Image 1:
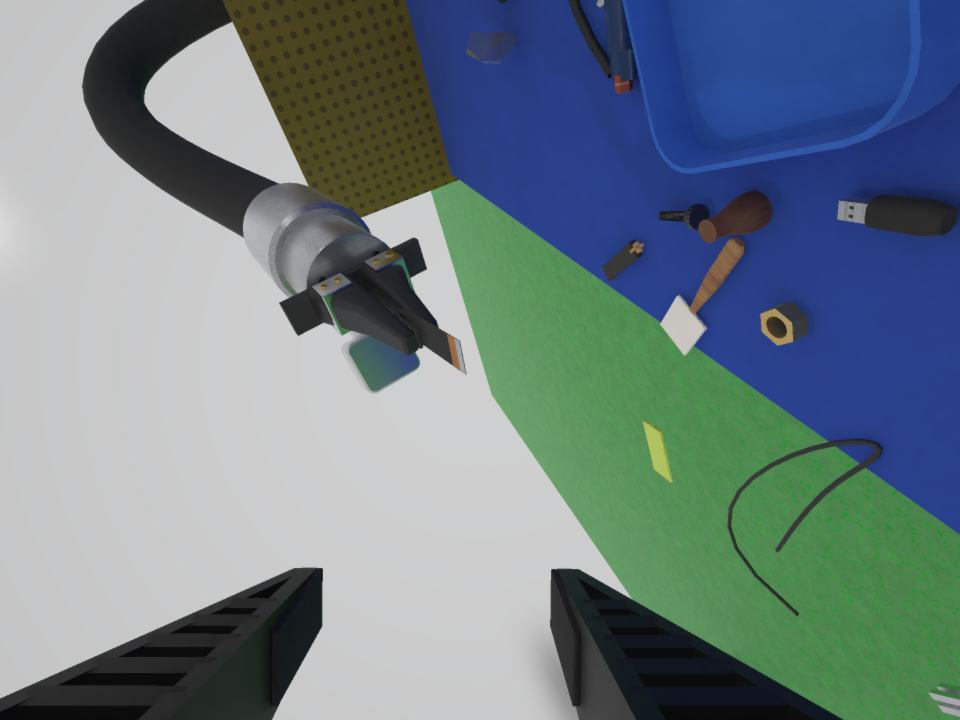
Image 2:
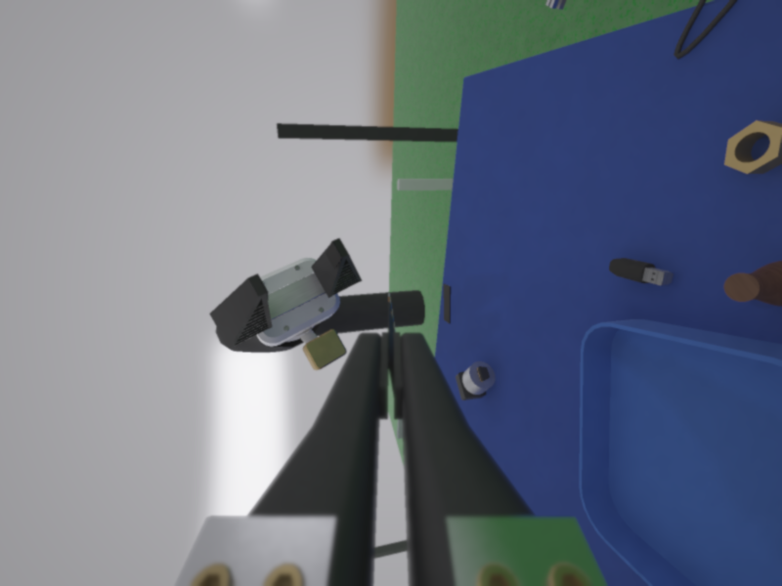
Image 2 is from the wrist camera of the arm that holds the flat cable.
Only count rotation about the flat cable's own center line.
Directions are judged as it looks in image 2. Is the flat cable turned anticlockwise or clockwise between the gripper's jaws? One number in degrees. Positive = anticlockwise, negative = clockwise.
8
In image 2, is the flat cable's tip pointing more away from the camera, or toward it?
away
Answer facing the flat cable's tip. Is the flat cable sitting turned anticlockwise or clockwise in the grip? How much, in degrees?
clockwise, 8 degrees
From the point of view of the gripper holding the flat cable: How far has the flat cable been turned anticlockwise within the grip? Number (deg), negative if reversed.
8
